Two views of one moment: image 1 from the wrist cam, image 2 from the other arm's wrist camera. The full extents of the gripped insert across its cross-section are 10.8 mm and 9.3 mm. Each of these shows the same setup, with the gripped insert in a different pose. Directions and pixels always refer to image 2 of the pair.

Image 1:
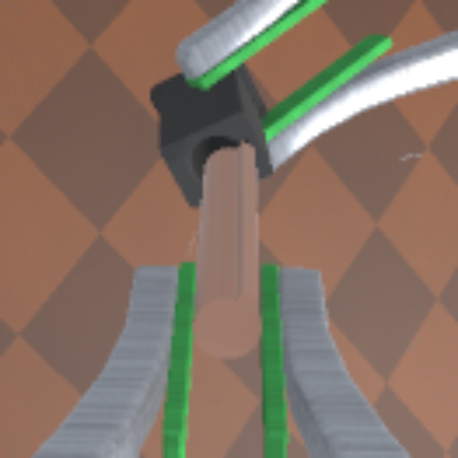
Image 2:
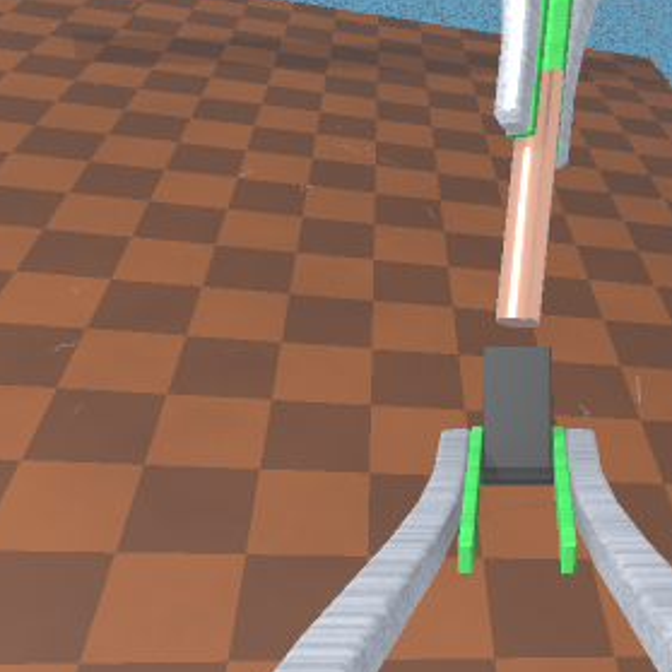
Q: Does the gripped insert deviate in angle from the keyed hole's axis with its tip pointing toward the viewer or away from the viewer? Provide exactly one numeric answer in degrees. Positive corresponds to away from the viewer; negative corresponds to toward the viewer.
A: -2
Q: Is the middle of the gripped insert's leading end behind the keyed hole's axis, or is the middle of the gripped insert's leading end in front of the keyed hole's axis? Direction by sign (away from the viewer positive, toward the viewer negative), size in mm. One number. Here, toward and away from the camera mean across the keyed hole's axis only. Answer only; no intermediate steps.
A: -2.1
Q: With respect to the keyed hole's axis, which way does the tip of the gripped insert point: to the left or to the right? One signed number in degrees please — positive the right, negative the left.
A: -6
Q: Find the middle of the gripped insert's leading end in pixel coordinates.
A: (517,322)

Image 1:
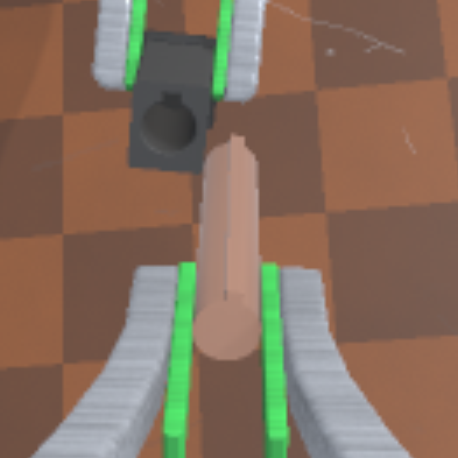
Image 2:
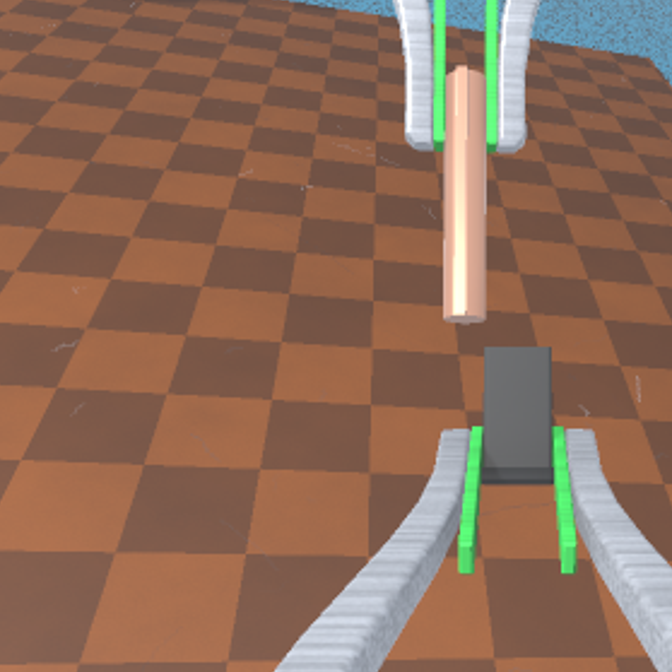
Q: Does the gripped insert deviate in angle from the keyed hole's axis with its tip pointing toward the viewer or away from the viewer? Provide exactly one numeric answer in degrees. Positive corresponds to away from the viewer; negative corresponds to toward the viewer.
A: -1
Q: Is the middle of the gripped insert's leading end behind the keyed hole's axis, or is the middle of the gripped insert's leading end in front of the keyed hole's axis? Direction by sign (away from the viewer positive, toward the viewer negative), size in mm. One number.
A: 3.7
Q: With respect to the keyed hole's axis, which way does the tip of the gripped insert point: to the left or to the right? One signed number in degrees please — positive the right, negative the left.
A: 0
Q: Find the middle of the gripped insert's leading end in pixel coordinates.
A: (464,319)

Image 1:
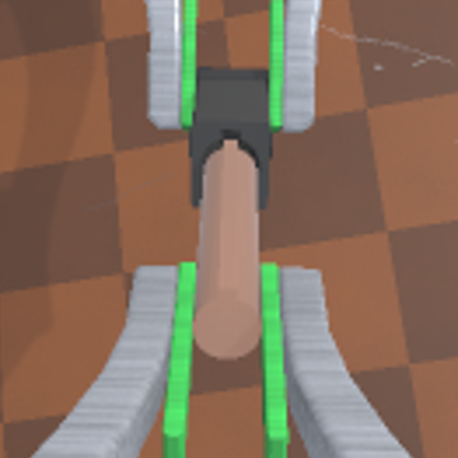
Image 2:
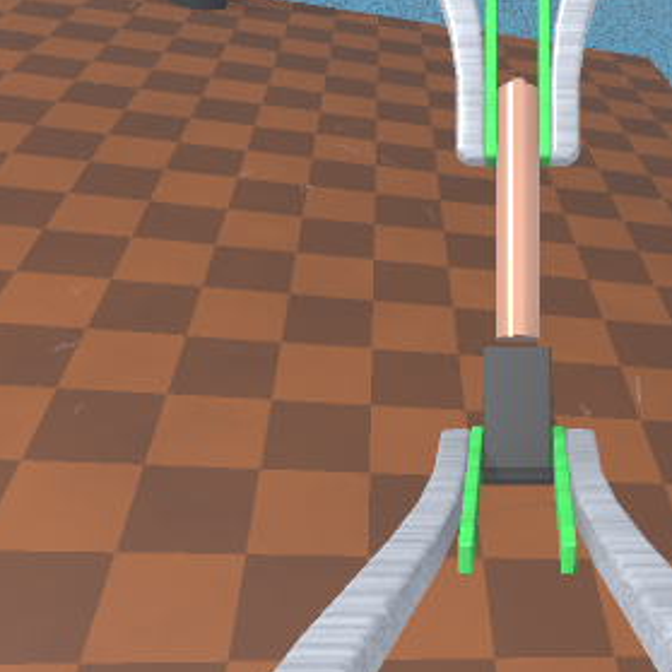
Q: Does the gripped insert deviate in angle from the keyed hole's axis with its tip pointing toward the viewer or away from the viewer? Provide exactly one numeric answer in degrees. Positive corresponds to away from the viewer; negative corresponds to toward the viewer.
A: 0
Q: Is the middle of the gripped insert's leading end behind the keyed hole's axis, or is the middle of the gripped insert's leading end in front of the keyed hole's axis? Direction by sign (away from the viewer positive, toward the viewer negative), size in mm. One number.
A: 0.0
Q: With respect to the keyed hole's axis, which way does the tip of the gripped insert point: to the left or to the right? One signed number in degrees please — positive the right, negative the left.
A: 0
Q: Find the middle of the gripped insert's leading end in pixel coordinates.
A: (517,338)
